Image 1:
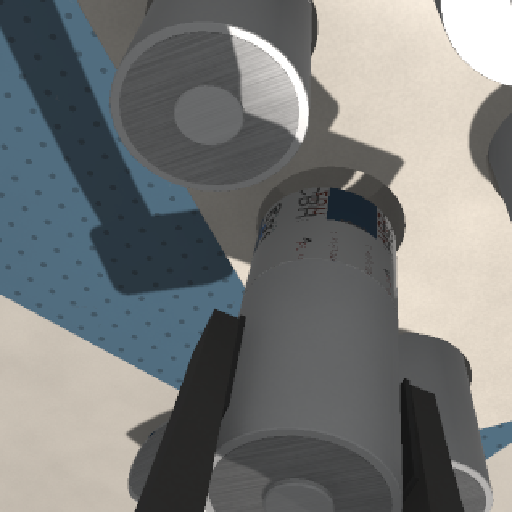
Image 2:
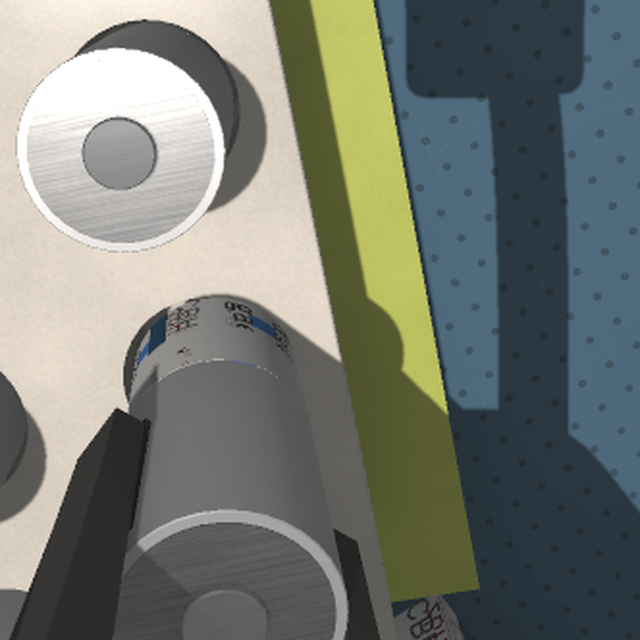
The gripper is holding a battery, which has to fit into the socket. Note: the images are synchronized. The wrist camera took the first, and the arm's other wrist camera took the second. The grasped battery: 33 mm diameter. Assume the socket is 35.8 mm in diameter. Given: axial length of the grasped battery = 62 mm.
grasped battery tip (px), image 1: [326, 243]
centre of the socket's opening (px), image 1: [330, 227]
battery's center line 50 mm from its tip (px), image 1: [306, 437]
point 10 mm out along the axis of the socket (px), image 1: [331, 257]
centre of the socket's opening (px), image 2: [209, 379]
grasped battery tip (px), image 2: [216, 372]
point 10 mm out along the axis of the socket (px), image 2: [206, 405]
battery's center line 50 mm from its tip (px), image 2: [222, 558]
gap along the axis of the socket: 2.0 mm
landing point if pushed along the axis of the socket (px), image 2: [216, 367]
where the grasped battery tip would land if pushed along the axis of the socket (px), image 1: [326, 237]
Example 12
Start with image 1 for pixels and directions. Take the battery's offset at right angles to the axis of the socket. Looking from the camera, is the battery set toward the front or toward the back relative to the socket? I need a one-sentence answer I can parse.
It is set toward the back.
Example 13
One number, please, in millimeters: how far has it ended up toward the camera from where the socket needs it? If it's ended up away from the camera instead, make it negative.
-2.9 mm
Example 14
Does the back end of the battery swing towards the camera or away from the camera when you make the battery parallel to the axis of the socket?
away
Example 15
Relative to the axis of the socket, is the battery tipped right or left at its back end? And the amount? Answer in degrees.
left, 5 degrees
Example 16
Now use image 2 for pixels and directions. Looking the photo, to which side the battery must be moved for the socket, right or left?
Left
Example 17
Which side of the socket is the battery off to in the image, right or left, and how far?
Right, 1.2 mm
